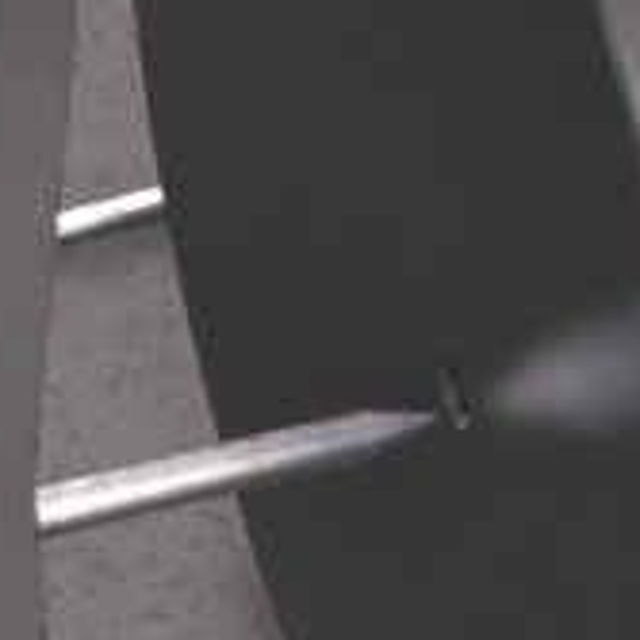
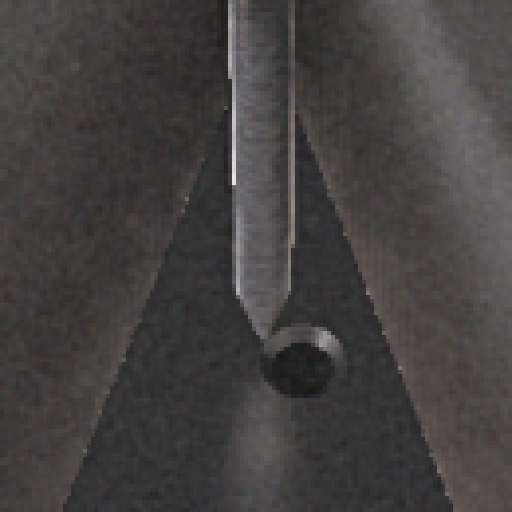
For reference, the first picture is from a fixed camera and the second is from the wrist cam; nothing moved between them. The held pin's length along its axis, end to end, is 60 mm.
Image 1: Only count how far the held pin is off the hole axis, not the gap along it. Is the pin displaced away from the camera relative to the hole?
No
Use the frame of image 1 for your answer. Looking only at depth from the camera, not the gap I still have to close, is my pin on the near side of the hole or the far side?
It's on the near side.
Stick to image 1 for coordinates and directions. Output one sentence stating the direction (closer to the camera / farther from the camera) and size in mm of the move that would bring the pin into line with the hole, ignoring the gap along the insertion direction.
Move it 2 mm farther from the camera.
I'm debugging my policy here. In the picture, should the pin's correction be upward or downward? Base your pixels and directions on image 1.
Upward
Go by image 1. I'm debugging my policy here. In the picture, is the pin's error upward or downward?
Downward
